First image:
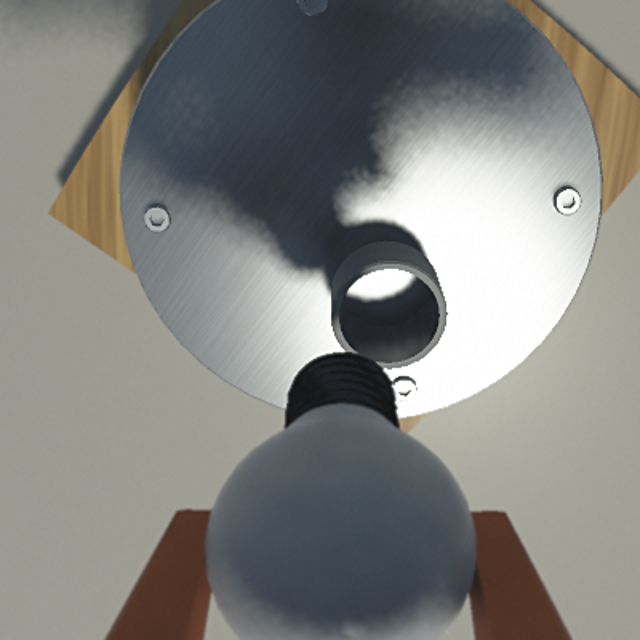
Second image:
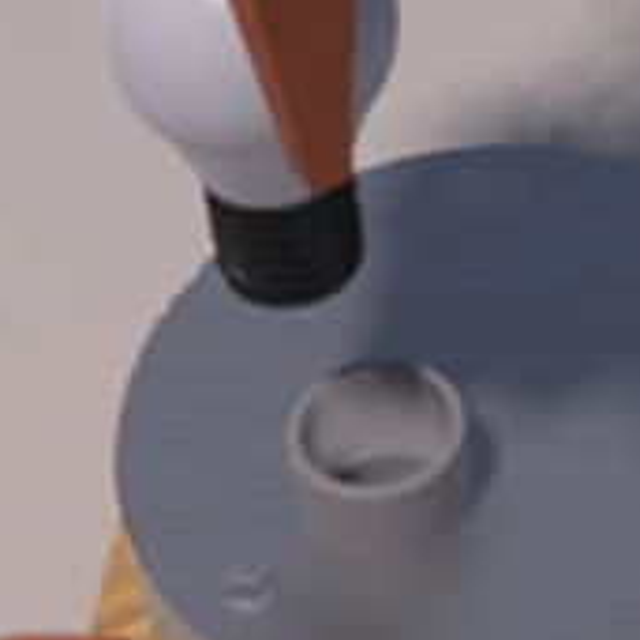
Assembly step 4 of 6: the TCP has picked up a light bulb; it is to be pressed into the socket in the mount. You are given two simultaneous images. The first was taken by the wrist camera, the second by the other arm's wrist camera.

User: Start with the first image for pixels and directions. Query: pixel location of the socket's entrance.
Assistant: (389, 317)

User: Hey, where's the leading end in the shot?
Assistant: (342, 398)

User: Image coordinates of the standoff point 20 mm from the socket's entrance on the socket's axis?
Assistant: (396, 367)

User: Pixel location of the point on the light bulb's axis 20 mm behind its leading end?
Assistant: (341, 471)

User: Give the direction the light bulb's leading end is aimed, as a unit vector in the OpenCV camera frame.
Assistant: [0.06, -0.39, 0.92]

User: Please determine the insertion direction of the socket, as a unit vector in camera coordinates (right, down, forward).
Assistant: [0.06, -0.39, 0.92]

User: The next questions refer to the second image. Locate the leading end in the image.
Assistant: (292, 258)

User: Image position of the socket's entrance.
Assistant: (376, 424)

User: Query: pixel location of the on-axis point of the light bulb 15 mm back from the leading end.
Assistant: (276, 164)

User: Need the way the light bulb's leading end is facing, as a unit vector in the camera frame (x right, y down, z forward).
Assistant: [-0.01, 0.75, 0.66]

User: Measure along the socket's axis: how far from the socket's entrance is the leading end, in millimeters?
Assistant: 23.4 mm

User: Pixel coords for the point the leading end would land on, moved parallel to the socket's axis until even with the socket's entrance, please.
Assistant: (315, 393)

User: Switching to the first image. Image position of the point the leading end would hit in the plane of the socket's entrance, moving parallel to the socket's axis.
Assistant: (342, 335)

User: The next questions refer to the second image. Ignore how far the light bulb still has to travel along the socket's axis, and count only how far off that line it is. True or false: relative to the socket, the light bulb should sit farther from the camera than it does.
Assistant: False

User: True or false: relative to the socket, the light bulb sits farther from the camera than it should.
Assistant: True

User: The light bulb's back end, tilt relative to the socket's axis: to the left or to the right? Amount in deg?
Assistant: 0.0°
